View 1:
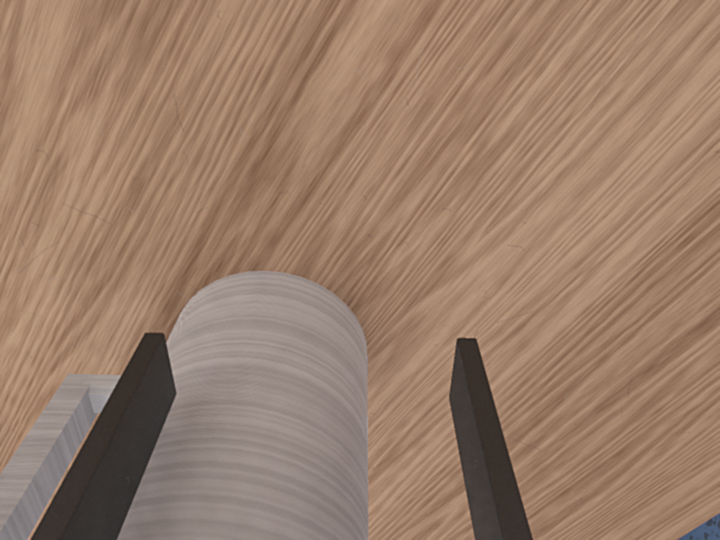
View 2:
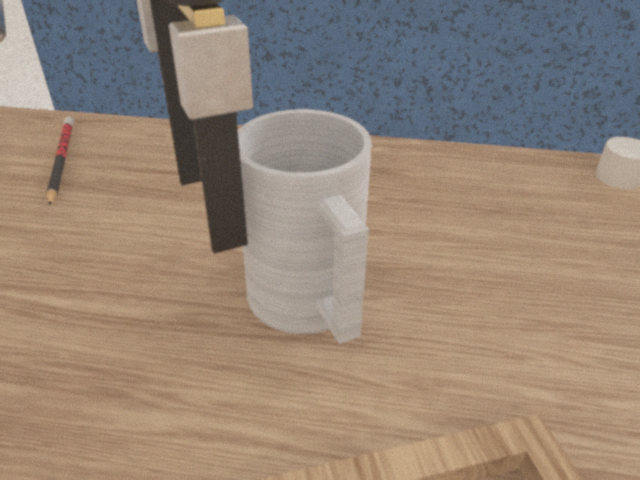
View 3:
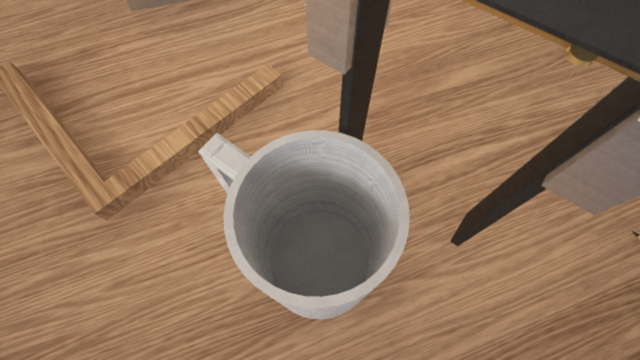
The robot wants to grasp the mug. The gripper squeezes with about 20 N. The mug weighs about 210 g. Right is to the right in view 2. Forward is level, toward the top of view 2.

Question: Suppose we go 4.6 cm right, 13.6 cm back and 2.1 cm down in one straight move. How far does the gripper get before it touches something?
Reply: All the way
